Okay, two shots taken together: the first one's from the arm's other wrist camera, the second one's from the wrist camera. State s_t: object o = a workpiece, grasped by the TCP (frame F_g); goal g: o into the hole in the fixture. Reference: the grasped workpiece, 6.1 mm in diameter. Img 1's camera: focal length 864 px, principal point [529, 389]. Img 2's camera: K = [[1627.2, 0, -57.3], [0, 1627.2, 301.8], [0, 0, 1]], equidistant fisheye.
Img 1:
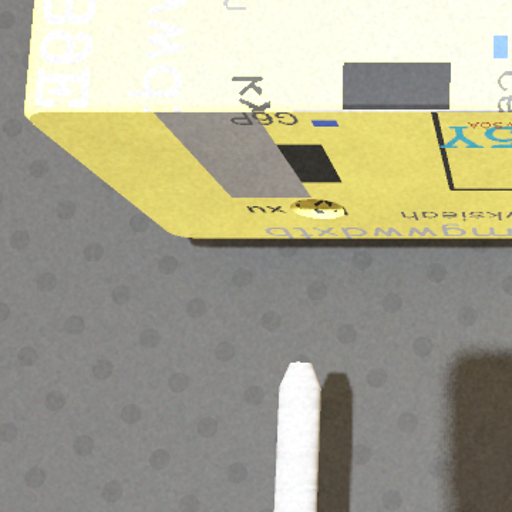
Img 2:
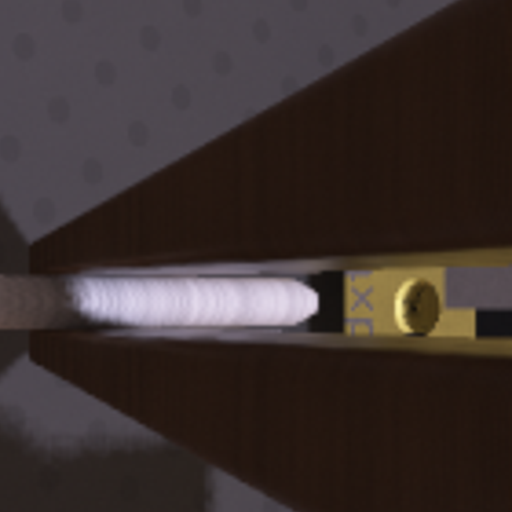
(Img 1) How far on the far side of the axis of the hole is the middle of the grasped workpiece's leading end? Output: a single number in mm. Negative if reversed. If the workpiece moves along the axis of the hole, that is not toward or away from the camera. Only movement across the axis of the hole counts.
-3.2
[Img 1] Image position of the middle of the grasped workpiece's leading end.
[301, 364]
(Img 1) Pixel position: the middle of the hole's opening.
[318, 209]
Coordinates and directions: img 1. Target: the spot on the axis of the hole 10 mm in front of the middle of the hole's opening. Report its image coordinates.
[316, 270]
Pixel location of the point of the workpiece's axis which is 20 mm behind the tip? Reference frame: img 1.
[296, 498]
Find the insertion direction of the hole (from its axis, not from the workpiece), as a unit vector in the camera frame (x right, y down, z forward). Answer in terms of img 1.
[0.00, -0.99, 0.15]
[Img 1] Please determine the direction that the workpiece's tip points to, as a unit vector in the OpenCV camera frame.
[0.00, -0.99, 0.14]
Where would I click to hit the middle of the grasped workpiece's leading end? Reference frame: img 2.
[309, 302]
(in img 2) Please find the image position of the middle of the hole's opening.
[417, 307]
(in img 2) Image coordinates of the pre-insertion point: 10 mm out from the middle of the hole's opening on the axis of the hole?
[370, 308]
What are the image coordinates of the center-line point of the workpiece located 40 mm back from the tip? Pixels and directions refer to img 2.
[62, 302]
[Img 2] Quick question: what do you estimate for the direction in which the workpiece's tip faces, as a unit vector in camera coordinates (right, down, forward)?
[0.85, 0.00, 0.53]
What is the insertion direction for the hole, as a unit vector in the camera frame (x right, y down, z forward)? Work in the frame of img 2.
[0.84, 0.00, 0.54]
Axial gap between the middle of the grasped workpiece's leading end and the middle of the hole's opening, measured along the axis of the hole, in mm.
25.5 mm
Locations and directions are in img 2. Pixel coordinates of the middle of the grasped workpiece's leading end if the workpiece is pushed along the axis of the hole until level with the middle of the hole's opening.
[435, 302]
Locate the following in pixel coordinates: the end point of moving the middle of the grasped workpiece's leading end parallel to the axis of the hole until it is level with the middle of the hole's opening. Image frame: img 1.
[307, 201]
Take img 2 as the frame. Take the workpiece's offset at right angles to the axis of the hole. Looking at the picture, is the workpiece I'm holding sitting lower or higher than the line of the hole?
higher
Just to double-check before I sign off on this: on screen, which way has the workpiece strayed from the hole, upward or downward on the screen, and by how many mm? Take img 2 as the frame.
Upward, 0.8 mm
